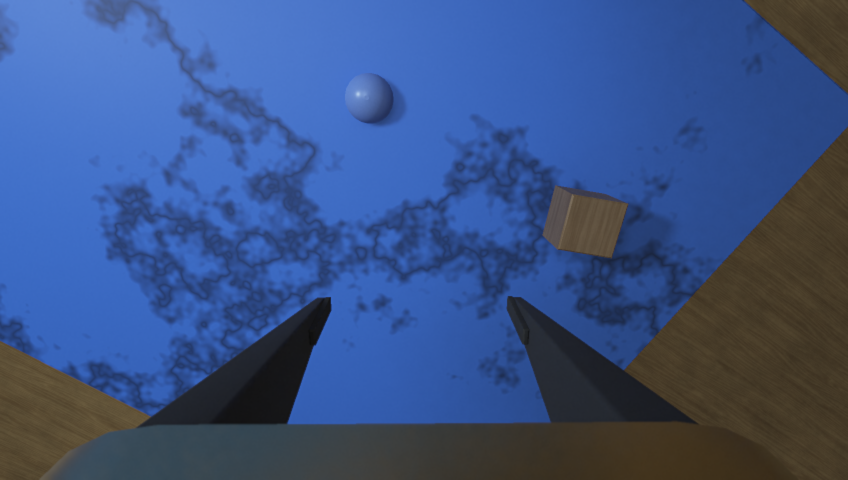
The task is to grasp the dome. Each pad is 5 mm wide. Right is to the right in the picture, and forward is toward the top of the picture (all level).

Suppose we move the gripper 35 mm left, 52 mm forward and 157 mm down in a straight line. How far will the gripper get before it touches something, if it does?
All the way
